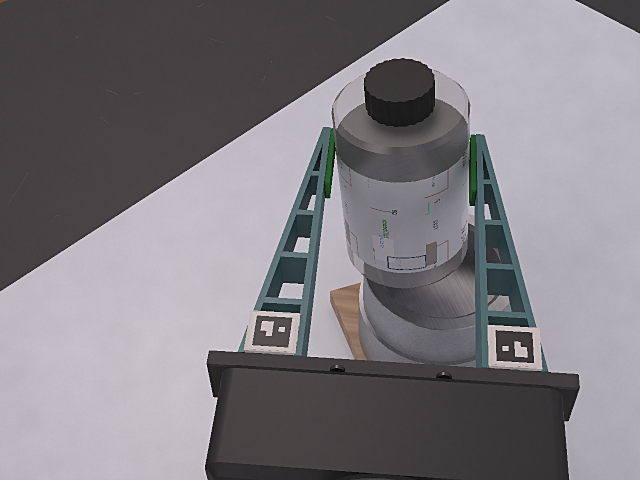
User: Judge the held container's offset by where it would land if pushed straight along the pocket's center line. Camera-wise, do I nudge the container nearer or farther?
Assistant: nearer
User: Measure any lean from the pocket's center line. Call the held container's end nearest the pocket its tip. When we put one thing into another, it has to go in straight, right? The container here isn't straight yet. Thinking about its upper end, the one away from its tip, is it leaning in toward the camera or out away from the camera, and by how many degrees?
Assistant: Out away from the camera, 2 degrees.
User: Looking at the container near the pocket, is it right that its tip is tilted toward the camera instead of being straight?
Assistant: Yes
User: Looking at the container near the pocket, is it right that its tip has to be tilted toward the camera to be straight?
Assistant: No
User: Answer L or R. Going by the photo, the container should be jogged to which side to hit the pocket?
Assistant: R
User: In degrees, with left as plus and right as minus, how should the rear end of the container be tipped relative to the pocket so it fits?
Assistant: -5°
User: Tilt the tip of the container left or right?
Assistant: Left
